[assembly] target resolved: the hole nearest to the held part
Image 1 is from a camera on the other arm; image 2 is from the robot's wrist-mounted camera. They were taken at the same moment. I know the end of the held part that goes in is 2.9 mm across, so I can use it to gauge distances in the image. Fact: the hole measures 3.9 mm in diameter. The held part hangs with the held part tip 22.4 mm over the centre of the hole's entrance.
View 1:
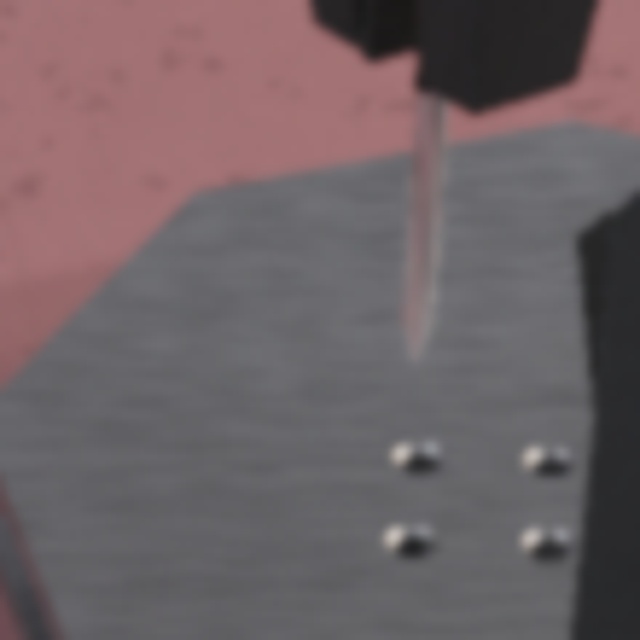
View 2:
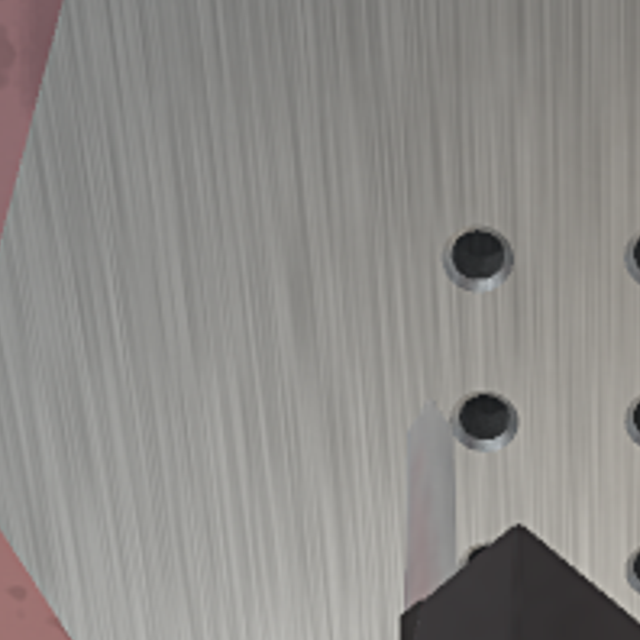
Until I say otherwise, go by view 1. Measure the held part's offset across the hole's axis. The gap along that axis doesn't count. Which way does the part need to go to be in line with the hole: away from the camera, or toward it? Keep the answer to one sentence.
It needs to go away from the camera.
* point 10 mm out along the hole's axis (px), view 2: (467, 316)
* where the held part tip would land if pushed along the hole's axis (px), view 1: (415, 551)
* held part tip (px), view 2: (430, 402)

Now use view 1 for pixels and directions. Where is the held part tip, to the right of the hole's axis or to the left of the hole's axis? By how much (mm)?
right, 0.2 mm

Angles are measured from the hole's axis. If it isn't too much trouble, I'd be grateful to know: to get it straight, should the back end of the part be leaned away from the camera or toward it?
Toward
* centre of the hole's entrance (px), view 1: (413, 541)
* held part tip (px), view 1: (414, 361)
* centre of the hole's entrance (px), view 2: (477, 258)
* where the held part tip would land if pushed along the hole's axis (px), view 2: (457, 262)
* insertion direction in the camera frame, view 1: [-0.01, 0.83, 0.56]
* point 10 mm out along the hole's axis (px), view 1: (412, 459)

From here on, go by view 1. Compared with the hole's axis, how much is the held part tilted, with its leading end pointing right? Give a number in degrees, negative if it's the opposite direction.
-3.6

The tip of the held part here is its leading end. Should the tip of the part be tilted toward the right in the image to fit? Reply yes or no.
yes
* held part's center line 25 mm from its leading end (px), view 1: (432, 117)
